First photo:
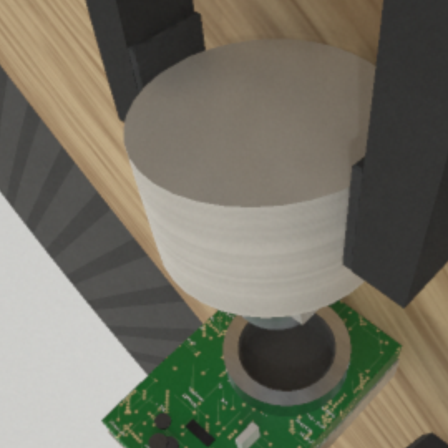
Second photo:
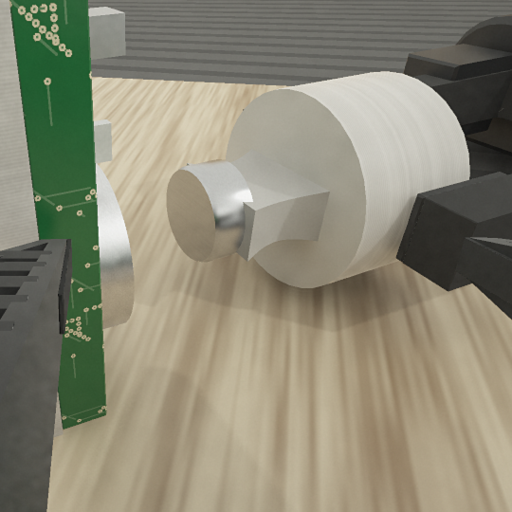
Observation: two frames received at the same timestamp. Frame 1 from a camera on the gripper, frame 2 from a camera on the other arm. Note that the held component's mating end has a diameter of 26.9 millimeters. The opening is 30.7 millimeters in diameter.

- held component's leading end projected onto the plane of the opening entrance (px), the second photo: [95, 237]
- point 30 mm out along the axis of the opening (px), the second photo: [204, 217]
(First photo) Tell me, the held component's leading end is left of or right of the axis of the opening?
left
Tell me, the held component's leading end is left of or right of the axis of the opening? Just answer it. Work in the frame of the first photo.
left
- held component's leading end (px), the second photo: [188, 216]
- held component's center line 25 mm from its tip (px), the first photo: [273, 236]
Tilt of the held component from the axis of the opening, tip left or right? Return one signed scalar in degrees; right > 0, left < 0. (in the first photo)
1.3
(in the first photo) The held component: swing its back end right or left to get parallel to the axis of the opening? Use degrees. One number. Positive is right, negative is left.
1.3
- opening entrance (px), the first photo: [286, 346]
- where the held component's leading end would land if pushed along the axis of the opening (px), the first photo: [280, 338]
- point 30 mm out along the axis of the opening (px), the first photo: [285, 296]
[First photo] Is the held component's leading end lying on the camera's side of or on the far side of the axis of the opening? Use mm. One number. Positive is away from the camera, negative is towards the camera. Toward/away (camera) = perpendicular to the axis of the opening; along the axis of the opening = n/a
3.1
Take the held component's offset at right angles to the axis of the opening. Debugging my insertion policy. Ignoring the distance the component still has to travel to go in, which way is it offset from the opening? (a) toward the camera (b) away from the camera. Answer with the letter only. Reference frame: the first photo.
b
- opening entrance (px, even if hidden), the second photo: [100, 242]
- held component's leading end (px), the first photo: [278, 292]
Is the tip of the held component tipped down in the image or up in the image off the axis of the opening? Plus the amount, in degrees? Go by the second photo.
1.0° down
